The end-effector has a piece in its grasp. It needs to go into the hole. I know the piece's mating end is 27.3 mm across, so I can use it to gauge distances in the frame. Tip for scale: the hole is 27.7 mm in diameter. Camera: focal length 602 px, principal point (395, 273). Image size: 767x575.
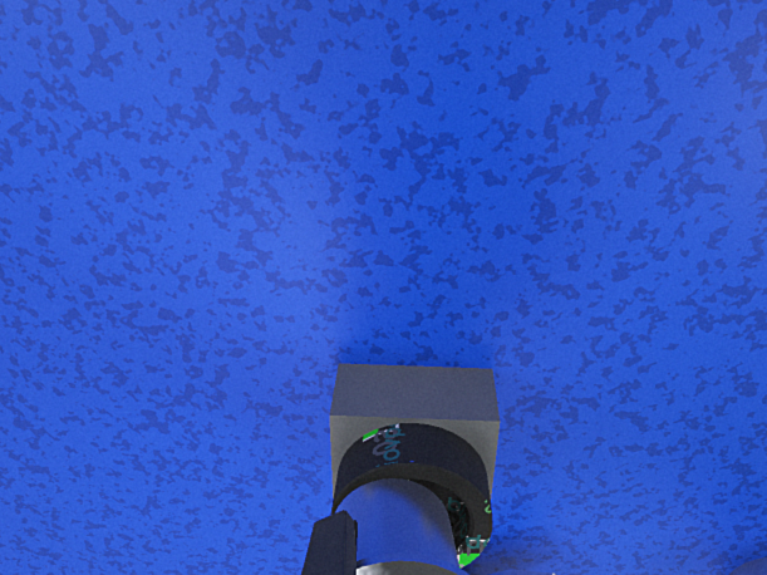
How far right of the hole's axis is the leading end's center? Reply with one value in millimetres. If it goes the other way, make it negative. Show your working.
Leading end at (390, 531), hole at (411, 525)
Gap along the axis ≈ 3.3 mm
Pushed straight in, it lands at (391, 519)
Its miss has a component of 19.9 px left
Scale that way ≈ 4.29 px/mm
Offset = 19.9 / 4.29 = 4.6 mm
So: -4.6

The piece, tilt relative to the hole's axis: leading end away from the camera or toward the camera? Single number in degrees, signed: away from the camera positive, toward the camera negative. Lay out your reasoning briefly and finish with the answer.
If it were straight, the piece would be seen about 50° from end-on
It's seen about 37° from end-on
Its tail end leans 50 - 37 = 13° toward the camera, so its leading end points away from the camera
So: 13

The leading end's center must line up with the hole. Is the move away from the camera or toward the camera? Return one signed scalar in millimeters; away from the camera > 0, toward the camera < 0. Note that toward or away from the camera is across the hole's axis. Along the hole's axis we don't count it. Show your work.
Leading end at (390, 531), hole at (411, 525)
Gap along the axis ≈ 3.3 mm
Pushed straight in, it lands at (391, 519)
Its miss has a component of 4.9 px toward the camera
Scale that way ≈ 3.05 px/mm
Offset = 4.9 / 3.05 = 1.6 mm
So: 1.6

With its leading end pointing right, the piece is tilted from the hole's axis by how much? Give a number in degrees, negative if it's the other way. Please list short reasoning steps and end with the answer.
Leading end at (390, 531)
10 mm back along its center line: (392, 562)
If it were straight, that would be at (388, 570)
The difference has a component of 3.8 px right
At about 4.71 px/mm, that's 3.8 / 4.71 = 0.8 mm
Its tail end leans asin(0.8 / 10) = 5° that way, so its leading end points left
So: -5
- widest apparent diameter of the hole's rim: 118 px
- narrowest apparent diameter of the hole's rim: 83 px
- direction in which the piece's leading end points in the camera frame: [-0.05, -0.24, 0.97]
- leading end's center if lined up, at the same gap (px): (411, 537)
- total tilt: 14 degrees
